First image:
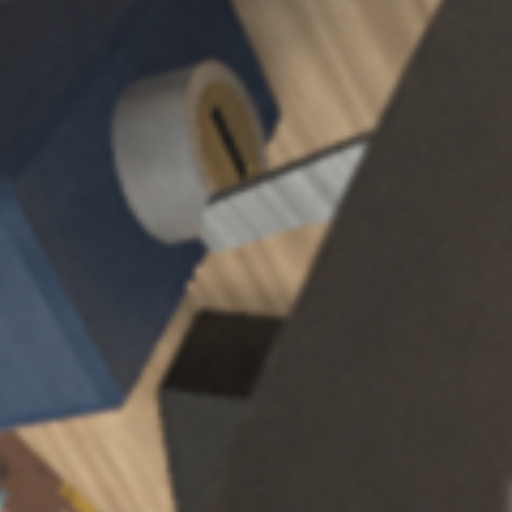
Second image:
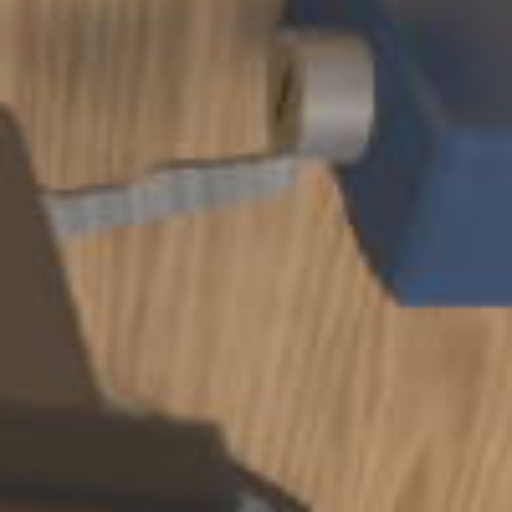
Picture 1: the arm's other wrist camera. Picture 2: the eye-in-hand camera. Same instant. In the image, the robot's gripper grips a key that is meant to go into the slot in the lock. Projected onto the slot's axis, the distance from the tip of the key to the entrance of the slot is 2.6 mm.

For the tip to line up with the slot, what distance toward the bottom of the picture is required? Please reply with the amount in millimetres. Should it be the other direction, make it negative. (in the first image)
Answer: -9.3
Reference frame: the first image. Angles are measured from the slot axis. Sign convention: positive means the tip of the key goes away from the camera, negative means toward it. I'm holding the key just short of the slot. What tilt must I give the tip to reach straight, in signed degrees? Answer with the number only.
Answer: -10
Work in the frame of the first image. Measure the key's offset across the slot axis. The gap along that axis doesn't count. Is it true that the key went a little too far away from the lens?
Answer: No
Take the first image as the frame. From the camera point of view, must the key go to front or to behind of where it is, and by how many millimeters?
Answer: To behind, 14.7 mm
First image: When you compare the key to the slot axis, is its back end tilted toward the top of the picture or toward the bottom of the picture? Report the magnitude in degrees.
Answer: Up, 7°
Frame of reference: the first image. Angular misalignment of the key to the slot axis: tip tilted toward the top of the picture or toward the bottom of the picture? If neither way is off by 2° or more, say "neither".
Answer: Down
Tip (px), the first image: (210, 238)
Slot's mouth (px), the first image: (229, 143)
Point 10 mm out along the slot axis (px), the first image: (309, 122)
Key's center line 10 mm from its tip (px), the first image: (285, 208)
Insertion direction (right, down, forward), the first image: [-0.93, 0.22, 0.28]
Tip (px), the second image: (299, 158)
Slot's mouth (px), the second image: (284, 94)
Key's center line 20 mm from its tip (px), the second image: (145, 189)
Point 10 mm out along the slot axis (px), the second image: (213, 93)
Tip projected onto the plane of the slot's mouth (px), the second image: (319, 159)
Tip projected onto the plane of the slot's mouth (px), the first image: (188, 243)
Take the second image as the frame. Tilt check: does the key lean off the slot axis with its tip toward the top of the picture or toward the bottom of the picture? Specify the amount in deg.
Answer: Up, 12°
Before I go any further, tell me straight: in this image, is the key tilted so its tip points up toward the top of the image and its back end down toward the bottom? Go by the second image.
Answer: Yes
